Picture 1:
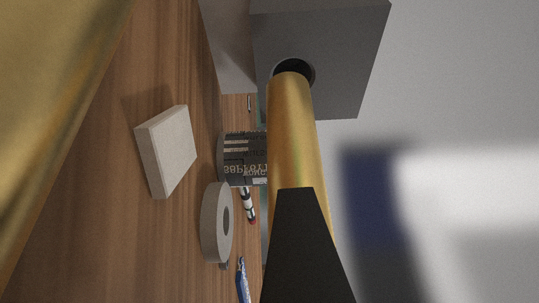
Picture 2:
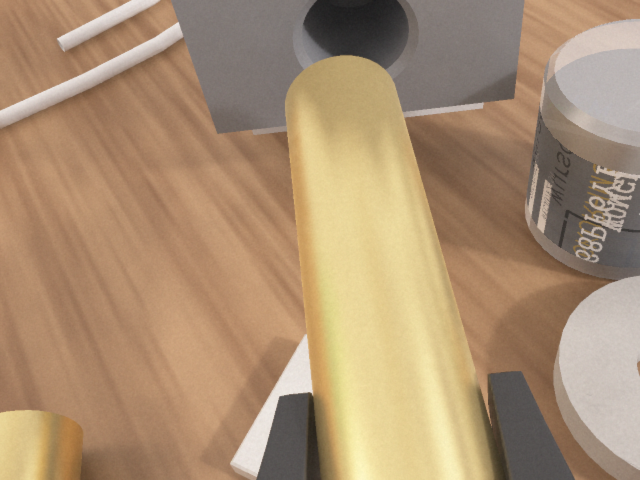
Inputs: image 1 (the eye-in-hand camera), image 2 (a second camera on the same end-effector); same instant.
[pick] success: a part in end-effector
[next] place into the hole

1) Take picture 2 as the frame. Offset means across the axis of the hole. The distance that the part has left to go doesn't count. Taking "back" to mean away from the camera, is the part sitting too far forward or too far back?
too far back
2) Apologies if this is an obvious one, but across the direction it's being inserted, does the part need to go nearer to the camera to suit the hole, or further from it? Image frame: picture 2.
nearer
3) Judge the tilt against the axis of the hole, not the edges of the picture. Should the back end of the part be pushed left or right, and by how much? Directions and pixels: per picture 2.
Left, 5°
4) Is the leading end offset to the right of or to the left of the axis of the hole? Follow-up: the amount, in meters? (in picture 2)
Left, 0.0040 m
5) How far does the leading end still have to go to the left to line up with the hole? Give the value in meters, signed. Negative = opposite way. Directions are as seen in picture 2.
-0.0040
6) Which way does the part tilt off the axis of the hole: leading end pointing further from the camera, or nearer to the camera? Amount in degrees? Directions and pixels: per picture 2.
0°
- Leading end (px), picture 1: (287, 89)
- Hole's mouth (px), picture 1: (292, 78)
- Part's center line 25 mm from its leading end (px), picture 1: (290, 123)
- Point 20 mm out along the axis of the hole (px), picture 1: (295, 98)
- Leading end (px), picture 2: (341, 104)
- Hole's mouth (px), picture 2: (355, 39)
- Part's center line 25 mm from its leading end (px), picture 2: (356, 187)
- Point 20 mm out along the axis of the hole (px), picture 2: (359, 95)
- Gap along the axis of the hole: 0.0168 m
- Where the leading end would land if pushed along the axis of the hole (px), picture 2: (339, 57)
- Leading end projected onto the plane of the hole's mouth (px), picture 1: (285, 72)
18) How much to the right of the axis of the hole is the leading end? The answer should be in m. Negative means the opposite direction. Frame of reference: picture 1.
-0.0036
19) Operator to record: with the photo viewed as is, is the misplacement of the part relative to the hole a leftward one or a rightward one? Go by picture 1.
Leftward
